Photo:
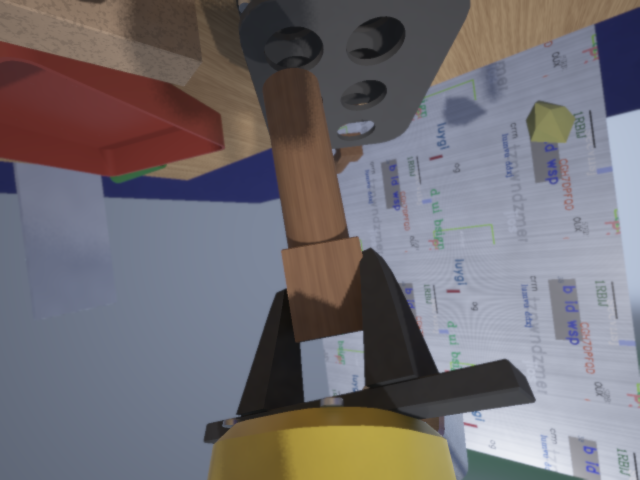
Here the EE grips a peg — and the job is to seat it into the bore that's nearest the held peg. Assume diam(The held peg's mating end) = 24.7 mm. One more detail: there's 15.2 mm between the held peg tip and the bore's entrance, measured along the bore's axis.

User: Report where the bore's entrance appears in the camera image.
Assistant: (294, 52)

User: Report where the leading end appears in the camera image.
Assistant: (290, 89)

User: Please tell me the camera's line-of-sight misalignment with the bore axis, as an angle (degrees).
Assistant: 48°

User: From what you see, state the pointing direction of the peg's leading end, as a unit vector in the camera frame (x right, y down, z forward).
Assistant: [-0.18, -0.97, 0.17]

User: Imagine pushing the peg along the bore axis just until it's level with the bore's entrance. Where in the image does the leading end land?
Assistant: (287, 58)

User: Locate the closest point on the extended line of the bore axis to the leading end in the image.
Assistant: (298, 83)

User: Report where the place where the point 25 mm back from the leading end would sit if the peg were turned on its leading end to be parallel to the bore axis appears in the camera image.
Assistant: (297, 141)

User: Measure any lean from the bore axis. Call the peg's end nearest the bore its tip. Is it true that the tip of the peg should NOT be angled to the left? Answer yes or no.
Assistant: yes

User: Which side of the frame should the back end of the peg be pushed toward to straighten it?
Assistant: Left

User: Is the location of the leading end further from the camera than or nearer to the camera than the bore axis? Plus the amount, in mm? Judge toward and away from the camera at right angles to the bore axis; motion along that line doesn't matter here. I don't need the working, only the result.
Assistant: further, 3.0 mm

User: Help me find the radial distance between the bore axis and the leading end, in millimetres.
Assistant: 4.6 mm
